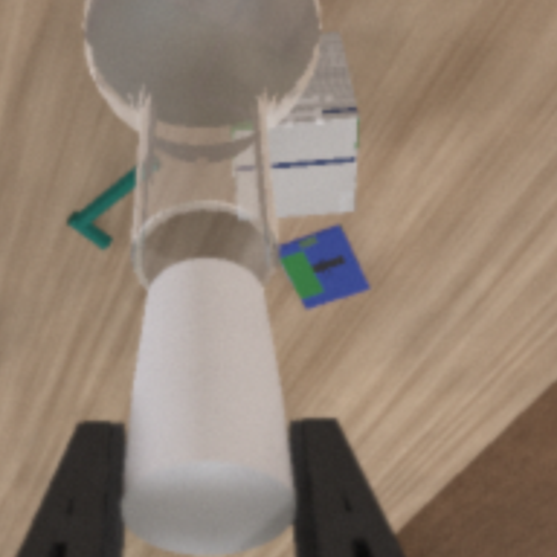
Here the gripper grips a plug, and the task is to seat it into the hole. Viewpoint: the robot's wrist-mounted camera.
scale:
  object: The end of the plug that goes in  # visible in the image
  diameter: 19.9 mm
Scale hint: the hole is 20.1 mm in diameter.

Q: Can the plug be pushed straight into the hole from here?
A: Yes. It's lined up and straight, so guide it straight in.
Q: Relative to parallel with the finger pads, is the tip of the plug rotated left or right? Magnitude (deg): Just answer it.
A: Right, 0.2°
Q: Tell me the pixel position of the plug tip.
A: (205, 301)
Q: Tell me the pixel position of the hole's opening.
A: (205, 260)
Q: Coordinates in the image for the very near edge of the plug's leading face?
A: (205, 258)
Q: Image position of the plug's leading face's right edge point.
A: (264, 300)
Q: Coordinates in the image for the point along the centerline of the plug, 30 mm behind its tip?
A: (207, 472)
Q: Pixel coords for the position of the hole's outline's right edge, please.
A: (270, 259)
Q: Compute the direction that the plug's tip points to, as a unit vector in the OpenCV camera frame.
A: [0.00, -0.73, 0.68]
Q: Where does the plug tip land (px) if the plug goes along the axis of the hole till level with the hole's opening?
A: (205, 260)
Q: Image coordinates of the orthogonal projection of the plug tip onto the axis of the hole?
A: (205, 301)
